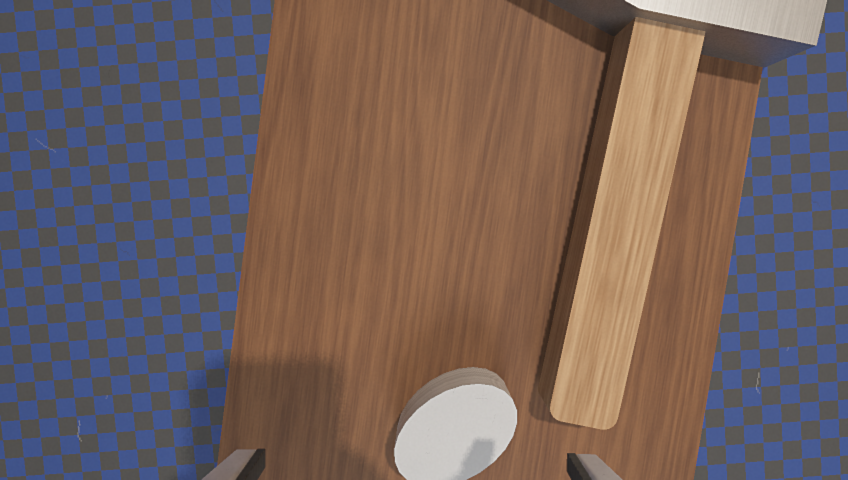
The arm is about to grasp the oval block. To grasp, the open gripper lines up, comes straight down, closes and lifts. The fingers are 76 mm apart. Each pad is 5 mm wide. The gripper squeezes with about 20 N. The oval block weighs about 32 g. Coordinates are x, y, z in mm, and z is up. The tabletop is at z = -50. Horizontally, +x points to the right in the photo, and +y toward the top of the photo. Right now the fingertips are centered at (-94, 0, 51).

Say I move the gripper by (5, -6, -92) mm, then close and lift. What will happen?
A finger catches its edge, and pushes it aside.

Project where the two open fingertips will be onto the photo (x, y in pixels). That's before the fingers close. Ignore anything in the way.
(340, 374) and (520, 376)

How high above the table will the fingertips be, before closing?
9 mm

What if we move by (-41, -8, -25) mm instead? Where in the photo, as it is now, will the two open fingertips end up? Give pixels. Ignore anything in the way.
(154, 445) and (408, 449)

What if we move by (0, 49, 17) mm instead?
(239, 270) and (589, 275)

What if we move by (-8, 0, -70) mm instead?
(299, 374) and (497, 377)
